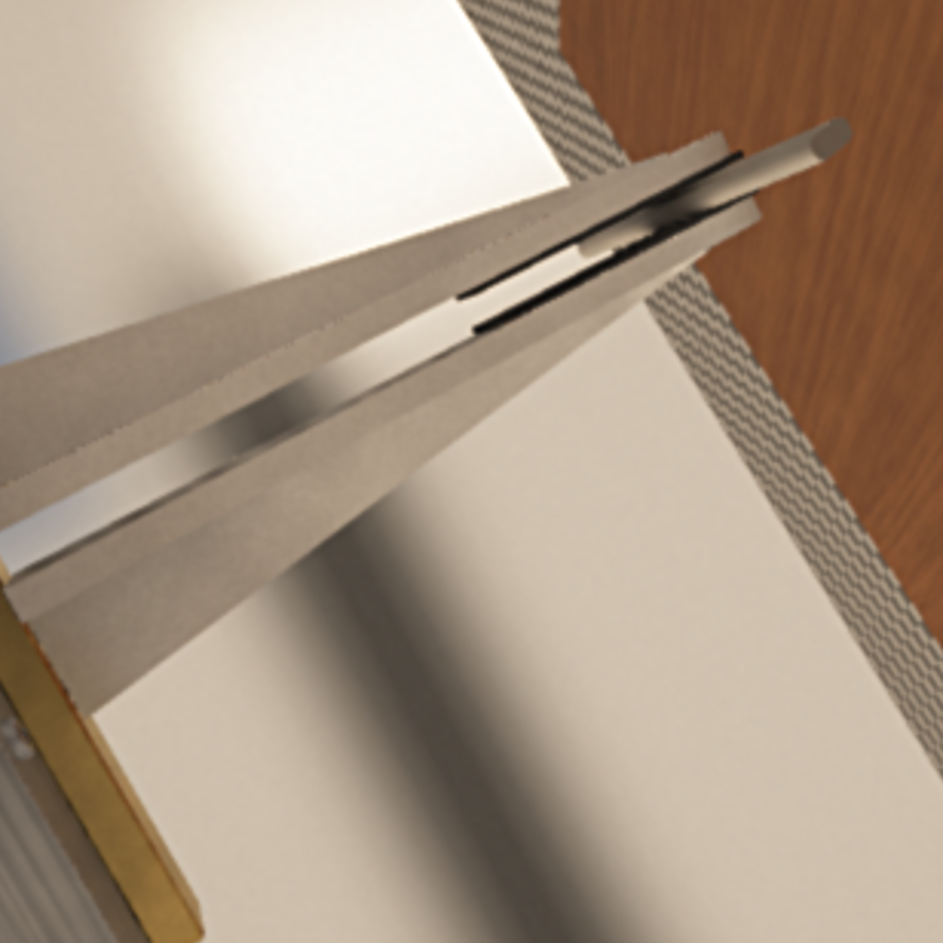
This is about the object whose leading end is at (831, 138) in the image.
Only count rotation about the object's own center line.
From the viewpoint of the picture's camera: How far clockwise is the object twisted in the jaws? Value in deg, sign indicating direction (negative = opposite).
-7
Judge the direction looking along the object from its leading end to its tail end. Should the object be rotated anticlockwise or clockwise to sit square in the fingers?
Clockwise
